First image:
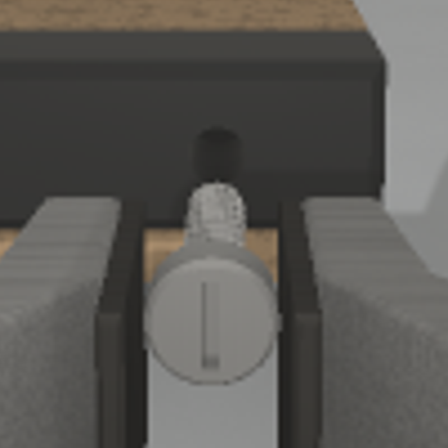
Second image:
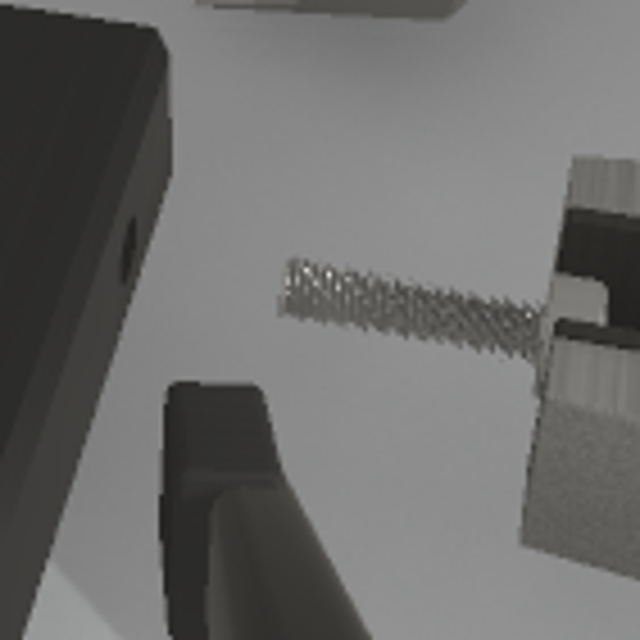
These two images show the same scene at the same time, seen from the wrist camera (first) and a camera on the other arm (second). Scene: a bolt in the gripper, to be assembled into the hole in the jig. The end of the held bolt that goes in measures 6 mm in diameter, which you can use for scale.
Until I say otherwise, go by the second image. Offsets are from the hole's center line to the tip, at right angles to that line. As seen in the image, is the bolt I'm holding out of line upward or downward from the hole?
downward

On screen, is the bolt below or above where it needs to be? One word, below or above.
below

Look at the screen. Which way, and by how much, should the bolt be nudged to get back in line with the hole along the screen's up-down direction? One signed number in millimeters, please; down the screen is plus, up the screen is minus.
-0.8 mm

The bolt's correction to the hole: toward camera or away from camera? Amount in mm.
Toward camera, 0.8 mm.

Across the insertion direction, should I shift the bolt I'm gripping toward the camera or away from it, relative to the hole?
I should shift it toward the camera.
